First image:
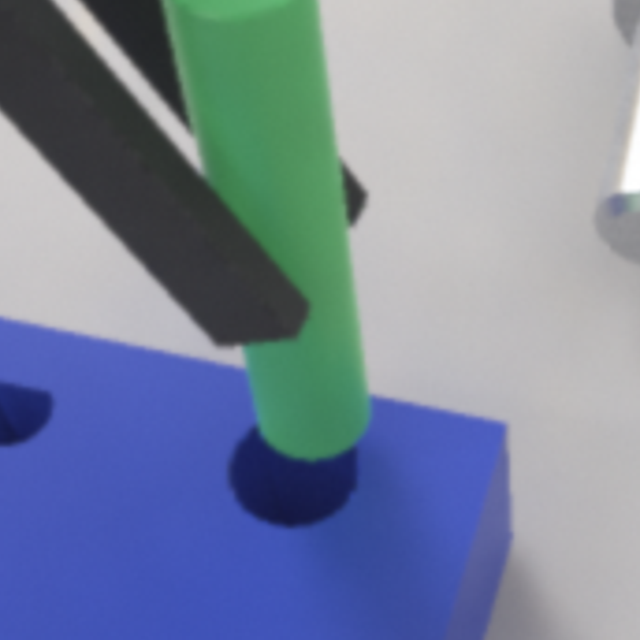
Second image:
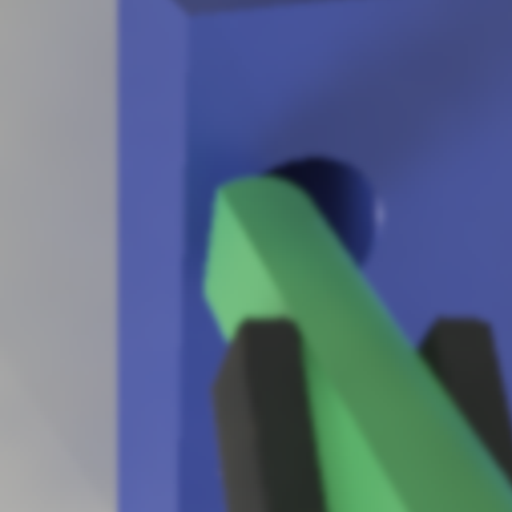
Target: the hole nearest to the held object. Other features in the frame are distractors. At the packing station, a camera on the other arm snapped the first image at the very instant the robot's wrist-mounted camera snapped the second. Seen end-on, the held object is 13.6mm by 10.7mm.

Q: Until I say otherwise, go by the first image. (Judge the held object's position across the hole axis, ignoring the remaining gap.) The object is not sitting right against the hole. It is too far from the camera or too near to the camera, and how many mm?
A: Too far from the camera, by 5.1 mm.
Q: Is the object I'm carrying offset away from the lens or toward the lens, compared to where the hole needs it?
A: It's offset away from the lens.
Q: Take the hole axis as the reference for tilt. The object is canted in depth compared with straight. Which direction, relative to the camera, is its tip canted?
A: Toward the camera
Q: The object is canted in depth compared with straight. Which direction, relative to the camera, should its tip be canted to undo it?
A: Away from the camera
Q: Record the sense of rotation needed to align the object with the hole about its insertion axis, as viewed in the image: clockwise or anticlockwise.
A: anticlockwise
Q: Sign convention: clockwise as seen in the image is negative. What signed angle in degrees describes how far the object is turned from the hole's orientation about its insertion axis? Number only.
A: -5
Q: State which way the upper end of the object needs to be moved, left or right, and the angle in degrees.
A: Left, 2 degrees
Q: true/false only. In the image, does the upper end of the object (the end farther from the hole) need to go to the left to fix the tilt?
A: true
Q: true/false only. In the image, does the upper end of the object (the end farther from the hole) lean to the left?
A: false
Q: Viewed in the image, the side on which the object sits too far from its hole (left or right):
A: Right
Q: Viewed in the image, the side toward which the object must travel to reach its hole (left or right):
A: Left
